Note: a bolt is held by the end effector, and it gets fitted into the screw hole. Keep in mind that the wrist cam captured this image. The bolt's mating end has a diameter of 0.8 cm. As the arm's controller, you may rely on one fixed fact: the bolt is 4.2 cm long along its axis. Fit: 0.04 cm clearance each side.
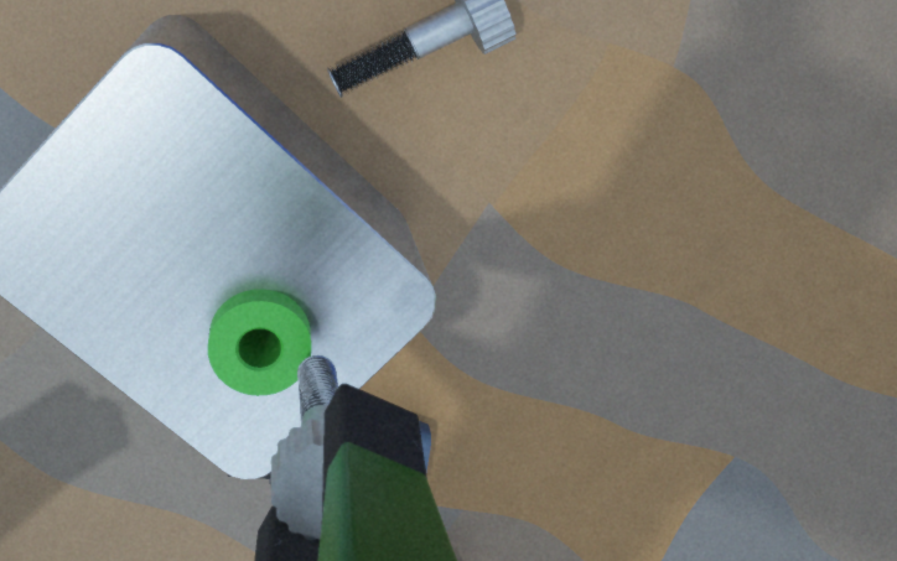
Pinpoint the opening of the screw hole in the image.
(259, 349)
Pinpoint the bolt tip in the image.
(316, 371)
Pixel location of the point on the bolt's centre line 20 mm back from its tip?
(322, 423)
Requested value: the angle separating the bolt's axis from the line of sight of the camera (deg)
28°
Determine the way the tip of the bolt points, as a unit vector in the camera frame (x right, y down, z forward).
[-0.07, -0.32, 0.95]
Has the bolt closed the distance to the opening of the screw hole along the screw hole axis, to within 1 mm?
No
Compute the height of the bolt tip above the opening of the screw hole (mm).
4 mm
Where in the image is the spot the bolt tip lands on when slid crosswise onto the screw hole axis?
(259, 359)
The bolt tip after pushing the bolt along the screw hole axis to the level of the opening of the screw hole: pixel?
(315, 361)
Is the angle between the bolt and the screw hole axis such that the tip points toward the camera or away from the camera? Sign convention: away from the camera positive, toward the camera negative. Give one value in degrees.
-1
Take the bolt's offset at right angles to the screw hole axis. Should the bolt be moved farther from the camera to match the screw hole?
No
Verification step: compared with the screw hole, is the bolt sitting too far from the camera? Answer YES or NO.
YES
